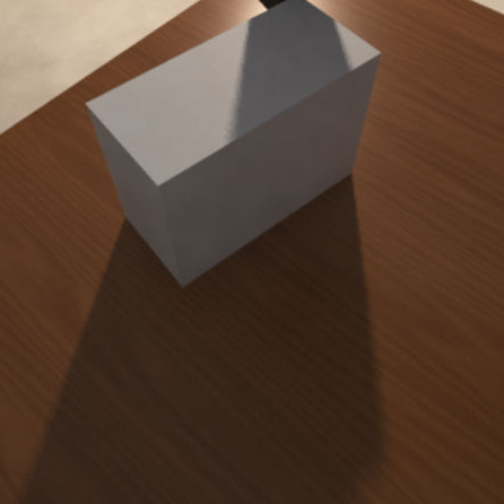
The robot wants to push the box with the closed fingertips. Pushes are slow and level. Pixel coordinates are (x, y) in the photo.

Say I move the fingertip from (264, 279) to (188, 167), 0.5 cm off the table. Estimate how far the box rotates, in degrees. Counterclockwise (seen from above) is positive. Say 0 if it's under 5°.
-46
